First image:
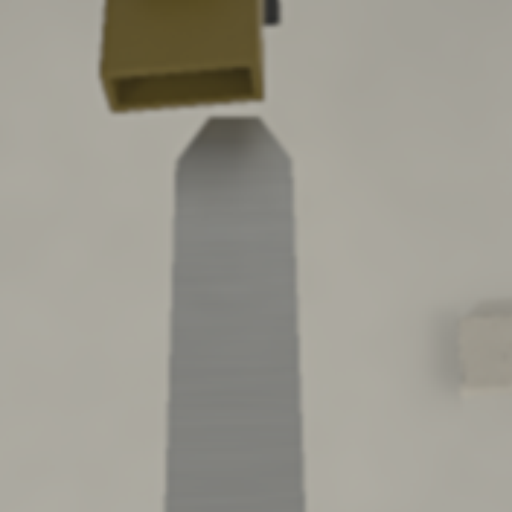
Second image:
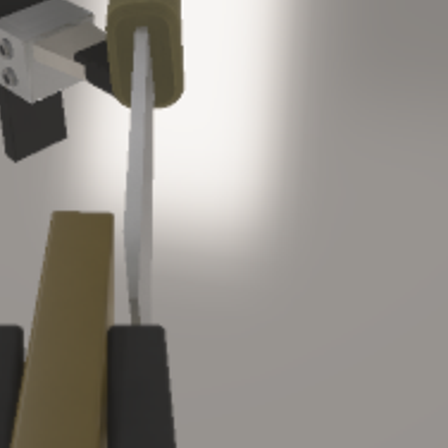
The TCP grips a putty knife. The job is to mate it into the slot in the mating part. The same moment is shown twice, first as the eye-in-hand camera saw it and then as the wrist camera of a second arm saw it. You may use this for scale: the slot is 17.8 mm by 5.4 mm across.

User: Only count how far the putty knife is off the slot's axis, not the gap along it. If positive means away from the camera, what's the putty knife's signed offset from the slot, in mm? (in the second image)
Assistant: +5.2 mm

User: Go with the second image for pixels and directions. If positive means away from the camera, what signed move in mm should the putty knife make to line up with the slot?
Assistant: -5.2 mm

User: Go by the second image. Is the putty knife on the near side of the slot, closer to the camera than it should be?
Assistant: No

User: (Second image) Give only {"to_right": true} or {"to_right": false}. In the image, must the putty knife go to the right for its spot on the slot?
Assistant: {"to_right": false}
